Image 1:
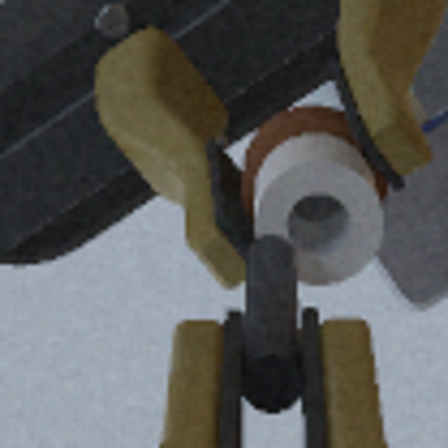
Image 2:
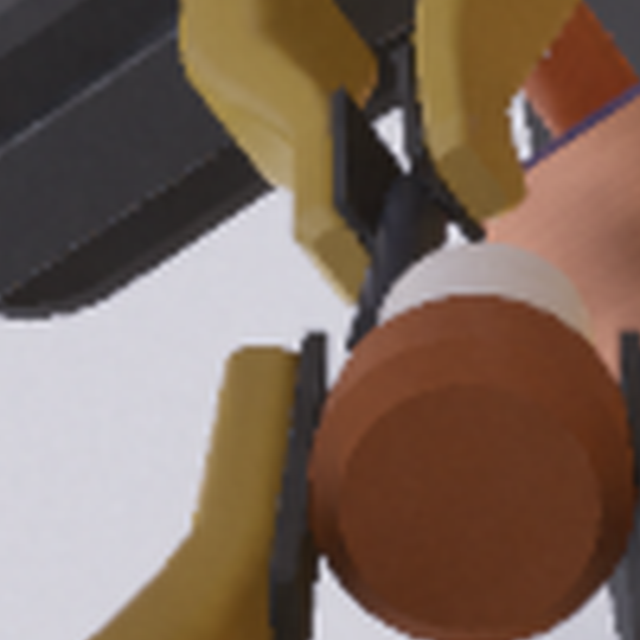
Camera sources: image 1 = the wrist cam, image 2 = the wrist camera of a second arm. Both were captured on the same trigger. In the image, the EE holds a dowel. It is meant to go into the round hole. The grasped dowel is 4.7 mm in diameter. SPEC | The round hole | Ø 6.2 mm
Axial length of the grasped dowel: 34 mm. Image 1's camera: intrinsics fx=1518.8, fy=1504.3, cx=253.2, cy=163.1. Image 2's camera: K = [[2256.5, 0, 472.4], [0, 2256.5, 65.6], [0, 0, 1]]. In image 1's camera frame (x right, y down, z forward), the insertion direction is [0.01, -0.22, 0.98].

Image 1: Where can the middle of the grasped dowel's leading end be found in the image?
x=271, y=257
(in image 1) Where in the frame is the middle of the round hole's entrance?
x=319, y=224
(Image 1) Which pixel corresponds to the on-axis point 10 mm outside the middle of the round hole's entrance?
x=323, y=252
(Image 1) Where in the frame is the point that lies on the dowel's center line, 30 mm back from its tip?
x=272, y=365
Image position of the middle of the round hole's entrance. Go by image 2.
x=484, y=348
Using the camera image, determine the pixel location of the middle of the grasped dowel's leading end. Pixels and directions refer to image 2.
x=386, y=344
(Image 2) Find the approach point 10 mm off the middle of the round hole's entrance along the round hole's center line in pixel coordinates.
x=489, y=297
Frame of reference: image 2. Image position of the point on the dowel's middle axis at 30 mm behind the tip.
x=417, y=212
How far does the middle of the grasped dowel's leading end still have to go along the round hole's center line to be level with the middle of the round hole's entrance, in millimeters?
1 mm
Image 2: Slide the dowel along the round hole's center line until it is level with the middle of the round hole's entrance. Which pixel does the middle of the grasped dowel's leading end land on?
x=386, y=348
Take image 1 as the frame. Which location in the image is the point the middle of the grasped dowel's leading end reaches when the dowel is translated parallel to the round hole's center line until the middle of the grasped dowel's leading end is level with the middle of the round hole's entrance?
x=271, y=255
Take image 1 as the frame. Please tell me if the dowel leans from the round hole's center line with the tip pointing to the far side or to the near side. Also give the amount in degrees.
0°
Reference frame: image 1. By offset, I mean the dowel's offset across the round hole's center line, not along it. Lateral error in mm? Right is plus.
-5 mm
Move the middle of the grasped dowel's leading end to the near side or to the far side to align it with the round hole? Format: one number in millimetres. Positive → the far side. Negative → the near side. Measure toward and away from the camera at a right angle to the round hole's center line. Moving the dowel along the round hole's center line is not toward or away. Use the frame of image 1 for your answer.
-3
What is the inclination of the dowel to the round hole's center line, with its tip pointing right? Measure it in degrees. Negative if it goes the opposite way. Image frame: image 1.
0
